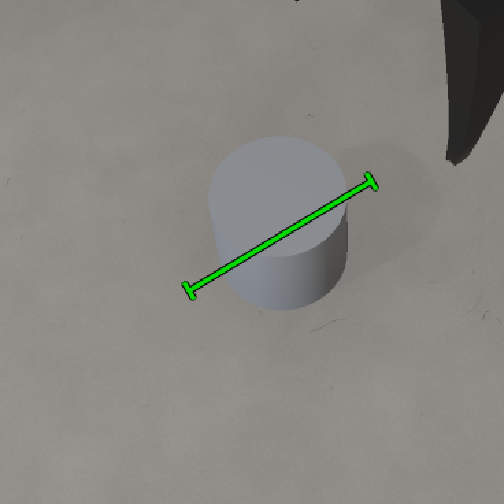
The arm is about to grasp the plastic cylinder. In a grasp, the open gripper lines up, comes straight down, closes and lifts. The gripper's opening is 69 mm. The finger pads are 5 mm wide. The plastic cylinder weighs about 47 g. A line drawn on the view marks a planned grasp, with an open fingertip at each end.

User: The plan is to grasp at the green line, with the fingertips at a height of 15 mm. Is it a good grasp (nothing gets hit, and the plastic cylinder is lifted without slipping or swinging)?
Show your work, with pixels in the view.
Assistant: Open fingertips: [189, 290] and [371, 181]
Way in: clear.
The fingers overlap it by 22 mm from their tips.
Width at the pads: 41 mm
Once gripped, the pads press on it head-on.
Weight: about 47 g
Center of mass: [280, 224], 2 mm horizontally from the middle of where it's gripped
The pads can hold that.
Answer: Yes.
